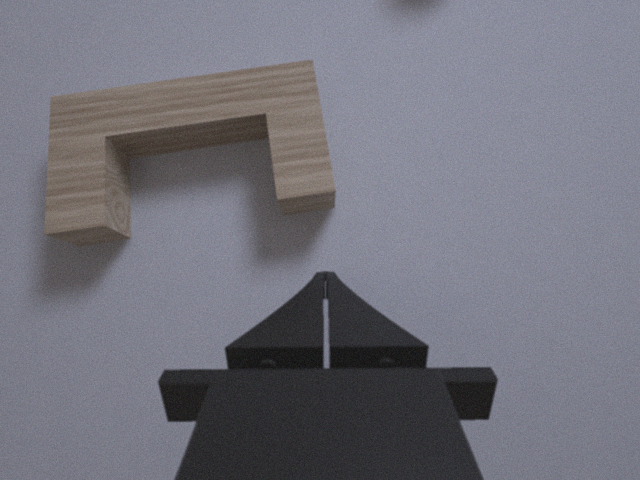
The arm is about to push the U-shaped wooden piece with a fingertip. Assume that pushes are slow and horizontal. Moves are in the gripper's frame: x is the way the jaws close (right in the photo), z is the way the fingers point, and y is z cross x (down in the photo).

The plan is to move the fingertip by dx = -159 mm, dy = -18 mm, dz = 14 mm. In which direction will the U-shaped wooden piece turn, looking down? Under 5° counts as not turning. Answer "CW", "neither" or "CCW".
neither

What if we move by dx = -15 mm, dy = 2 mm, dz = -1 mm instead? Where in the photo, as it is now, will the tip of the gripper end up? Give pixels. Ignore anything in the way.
(294, 281)

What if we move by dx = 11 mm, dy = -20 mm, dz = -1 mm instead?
(349, 240)
